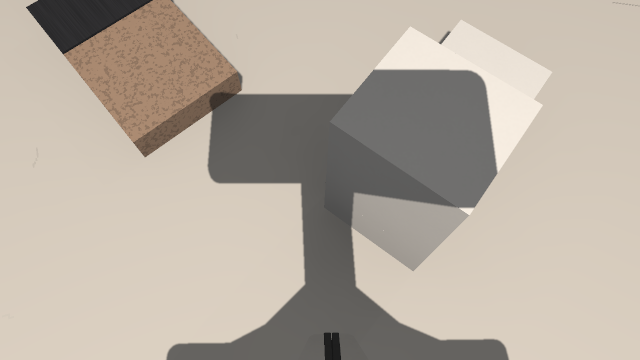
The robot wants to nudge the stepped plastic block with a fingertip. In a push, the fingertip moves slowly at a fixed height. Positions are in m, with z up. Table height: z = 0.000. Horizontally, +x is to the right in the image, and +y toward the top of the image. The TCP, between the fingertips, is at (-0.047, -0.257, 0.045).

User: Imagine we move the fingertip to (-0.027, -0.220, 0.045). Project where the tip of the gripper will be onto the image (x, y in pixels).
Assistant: (411, 185)

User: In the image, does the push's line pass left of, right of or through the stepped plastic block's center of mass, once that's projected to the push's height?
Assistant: Through it

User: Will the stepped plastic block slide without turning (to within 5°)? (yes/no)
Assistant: yes

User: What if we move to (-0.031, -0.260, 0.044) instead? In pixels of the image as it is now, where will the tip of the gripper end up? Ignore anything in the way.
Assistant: (404, 359)
